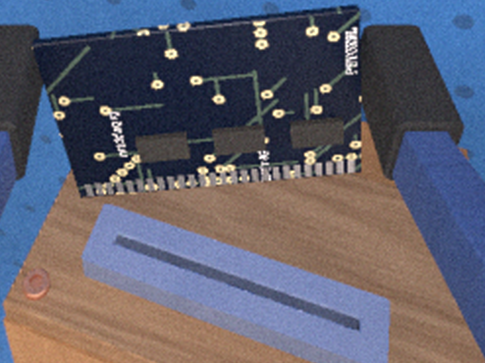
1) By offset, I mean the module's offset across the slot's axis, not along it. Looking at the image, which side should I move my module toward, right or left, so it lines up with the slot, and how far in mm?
Right, 4.1 mm
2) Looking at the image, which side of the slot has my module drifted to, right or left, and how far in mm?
Left, 4.1 mm
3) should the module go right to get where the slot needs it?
yes
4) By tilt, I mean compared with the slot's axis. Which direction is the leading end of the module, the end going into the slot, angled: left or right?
right
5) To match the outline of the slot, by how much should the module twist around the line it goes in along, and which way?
Clockwise, 19°.
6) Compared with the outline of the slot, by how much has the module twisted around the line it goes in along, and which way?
Anticlockwise, 19°.
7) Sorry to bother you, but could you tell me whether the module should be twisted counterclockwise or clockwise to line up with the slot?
Clockwise
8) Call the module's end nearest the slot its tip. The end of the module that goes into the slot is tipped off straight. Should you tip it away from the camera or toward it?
away
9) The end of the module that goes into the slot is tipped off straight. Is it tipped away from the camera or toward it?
toward
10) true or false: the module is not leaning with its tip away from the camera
true
